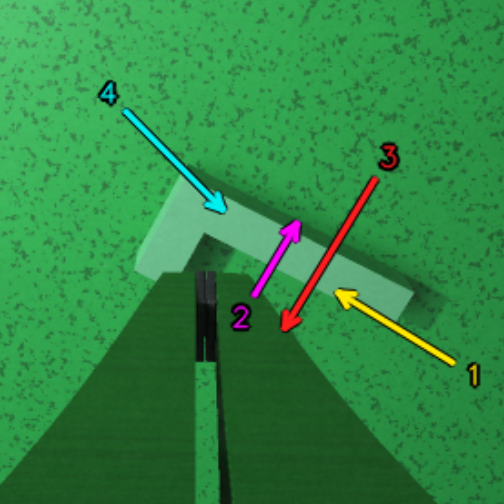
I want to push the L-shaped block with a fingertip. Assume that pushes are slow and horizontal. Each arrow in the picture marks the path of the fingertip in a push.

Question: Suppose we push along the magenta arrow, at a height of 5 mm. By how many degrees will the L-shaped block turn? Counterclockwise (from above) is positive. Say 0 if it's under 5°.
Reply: 27
